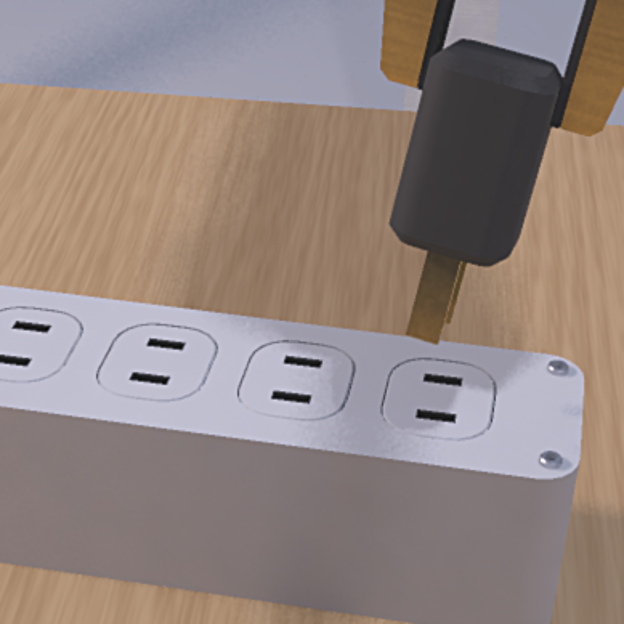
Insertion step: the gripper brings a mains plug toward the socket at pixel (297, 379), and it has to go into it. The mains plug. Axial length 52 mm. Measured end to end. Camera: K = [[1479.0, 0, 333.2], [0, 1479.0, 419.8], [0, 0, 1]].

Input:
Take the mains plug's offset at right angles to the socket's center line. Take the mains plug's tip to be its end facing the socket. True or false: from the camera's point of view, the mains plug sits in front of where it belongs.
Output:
True
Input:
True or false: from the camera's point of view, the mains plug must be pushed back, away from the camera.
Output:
True
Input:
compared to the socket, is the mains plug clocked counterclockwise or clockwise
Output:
clockwise
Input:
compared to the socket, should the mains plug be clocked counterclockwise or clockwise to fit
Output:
counterclockwise
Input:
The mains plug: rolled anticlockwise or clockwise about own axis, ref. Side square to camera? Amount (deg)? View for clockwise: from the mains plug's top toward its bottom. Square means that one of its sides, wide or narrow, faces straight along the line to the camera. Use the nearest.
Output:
Clockwise, 6°
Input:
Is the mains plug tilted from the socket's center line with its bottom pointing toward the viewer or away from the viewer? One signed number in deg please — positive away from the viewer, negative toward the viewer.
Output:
-12
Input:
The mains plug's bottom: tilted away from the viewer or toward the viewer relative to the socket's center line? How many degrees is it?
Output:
Toward, 12°
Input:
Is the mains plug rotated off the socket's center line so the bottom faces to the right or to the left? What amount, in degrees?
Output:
Left, 10°
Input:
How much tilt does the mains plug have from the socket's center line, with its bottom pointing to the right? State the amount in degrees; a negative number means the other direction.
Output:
-10
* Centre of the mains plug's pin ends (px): (428, 329)
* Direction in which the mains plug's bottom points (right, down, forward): [-0.22, 0.89, 0.41]
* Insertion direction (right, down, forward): [-0.04, 0.80, 0.60]
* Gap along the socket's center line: 19.8 mm
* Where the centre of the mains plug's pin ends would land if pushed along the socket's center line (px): (420, 414)
